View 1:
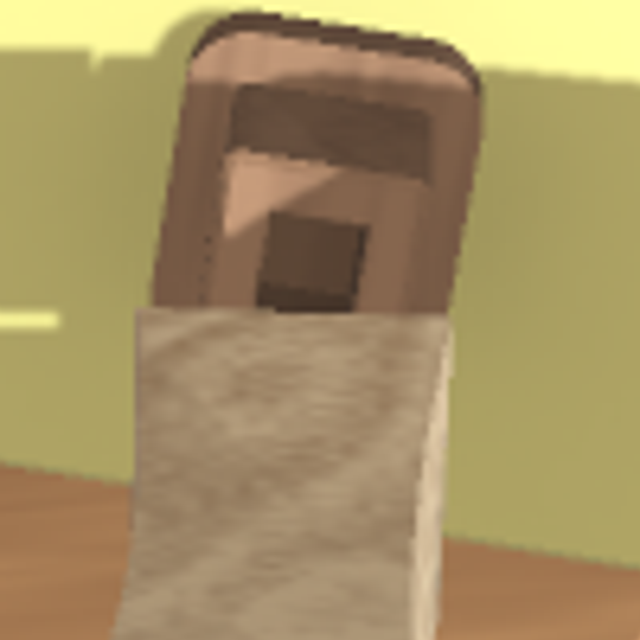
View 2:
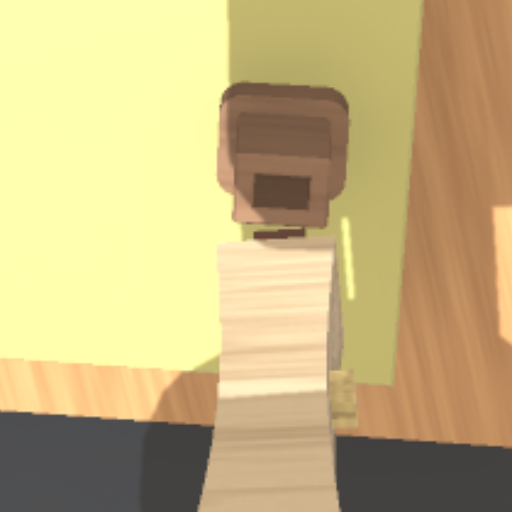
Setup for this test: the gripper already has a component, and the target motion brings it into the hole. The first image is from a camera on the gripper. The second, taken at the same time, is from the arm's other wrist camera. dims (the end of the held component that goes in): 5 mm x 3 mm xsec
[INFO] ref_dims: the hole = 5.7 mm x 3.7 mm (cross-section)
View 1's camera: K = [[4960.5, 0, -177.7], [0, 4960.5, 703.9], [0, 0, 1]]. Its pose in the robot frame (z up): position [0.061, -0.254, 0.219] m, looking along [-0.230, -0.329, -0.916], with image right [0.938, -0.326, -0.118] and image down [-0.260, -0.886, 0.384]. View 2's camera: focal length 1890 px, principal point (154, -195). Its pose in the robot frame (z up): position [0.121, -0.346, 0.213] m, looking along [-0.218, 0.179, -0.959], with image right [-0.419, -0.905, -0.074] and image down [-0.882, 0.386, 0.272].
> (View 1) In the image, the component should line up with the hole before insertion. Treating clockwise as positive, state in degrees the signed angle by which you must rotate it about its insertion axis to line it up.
+8°
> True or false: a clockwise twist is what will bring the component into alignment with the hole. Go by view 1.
True
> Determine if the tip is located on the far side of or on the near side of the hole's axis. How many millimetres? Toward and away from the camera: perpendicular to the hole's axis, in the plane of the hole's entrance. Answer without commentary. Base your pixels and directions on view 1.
far side, 0.1 mm
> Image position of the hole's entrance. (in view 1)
(307, 291)
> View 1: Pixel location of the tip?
(296, 379)
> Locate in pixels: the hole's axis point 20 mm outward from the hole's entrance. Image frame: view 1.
(290, 470)
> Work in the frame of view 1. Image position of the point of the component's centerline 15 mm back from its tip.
(282, 525)
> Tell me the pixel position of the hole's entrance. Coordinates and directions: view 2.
(281, 192)
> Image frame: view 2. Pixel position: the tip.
(281, 243)
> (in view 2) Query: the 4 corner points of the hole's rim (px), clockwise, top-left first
(254, 174), (310, 178), (308, 211), (252, 207)
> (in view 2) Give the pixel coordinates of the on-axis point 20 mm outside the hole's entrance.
(279, 295)
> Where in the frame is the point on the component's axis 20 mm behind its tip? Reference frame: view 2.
(278, 357)
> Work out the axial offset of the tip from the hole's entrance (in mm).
10.2 mm
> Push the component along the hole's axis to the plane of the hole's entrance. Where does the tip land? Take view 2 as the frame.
(282, 193)
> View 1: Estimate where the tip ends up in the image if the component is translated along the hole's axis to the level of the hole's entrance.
(305, 292)
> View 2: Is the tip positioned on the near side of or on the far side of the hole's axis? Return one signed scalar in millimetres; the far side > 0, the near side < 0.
0.1
